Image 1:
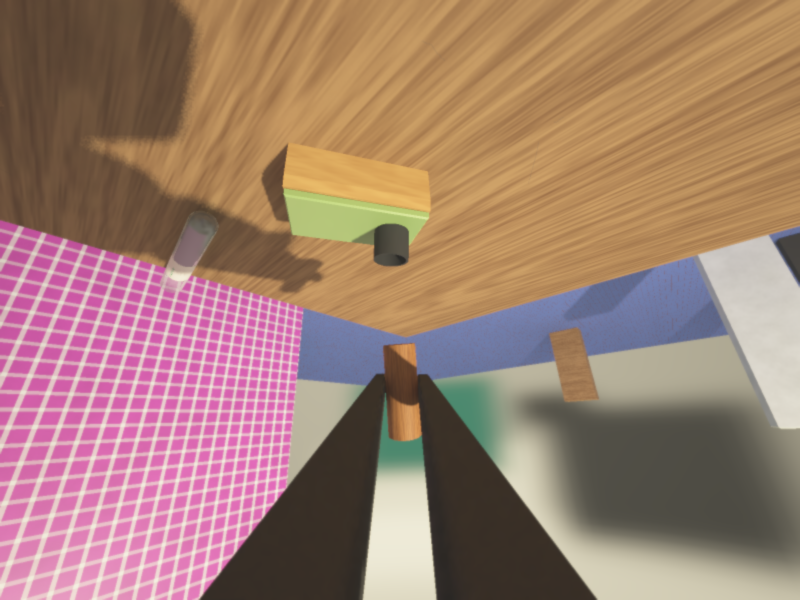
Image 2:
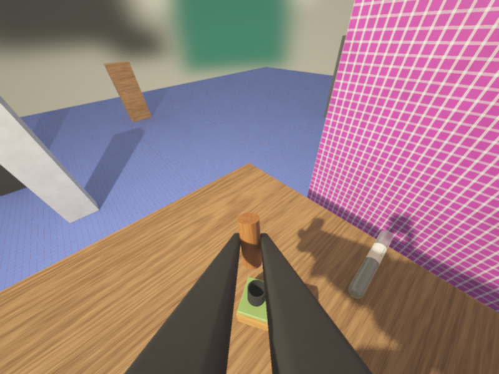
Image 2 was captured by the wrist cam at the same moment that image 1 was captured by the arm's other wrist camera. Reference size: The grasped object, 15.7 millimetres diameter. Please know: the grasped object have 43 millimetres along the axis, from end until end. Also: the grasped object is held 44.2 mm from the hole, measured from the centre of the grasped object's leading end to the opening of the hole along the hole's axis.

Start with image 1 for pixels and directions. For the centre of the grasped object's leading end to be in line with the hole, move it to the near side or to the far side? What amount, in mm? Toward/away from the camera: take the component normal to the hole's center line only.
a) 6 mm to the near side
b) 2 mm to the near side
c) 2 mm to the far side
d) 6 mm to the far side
c
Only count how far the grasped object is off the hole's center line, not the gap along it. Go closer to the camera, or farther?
Farther.
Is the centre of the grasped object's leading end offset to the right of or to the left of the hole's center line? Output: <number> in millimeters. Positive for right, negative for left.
5
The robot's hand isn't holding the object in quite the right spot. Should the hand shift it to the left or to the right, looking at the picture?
It should shift it to the left.
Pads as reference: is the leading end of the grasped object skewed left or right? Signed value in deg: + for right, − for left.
-4
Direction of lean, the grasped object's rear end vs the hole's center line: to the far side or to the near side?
Far side
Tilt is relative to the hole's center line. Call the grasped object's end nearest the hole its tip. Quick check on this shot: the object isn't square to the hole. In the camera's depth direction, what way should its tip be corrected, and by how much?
Away from the camera, 8°
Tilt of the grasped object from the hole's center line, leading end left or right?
Left
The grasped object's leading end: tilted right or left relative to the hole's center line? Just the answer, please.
Left
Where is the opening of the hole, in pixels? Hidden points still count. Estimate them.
(391, 260)
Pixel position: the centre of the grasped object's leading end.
(398, 344)
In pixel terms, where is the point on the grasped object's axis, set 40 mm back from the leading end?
(404, 428)
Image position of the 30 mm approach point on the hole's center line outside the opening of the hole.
(390, 316)
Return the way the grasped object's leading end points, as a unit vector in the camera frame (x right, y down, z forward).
[-0.07, -1.00, 0.07]
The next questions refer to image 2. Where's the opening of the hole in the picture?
(256, 288)
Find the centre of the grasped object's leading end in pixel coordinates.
(252, 261)
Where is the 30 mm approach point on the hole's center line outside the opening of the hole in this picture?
(257, 270)
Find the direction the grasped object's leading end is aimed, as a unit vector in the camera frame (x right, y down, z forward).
[0.07, 0.89, 0.44]
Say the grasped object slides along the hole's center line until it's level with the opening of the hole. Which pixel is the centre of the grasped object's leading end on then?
(251, 290)
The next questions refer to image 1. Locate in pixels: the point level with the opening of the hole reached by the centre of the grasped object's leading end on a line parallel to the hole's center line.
(400, 258)
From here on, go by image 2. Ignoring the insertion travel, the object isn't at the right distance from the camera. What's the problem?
It's too close to the camera.
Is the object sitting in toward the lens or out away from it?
in
